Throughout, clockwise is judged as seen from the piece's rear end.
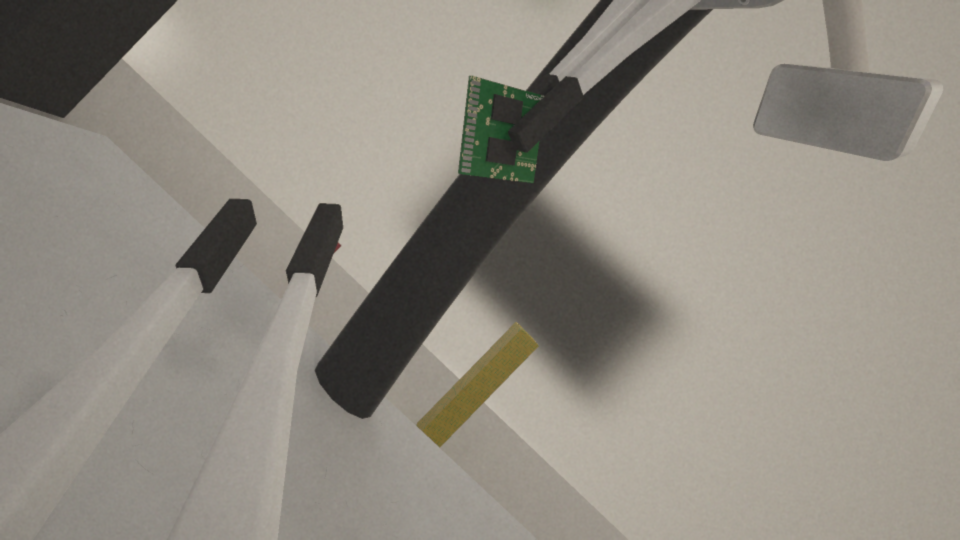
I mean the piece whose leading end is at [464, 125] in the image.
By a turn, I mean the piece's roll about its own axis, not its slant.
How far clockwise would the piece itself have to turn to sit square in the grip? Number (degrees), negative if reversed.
-9
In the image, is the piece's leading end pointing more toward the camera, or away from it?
toward
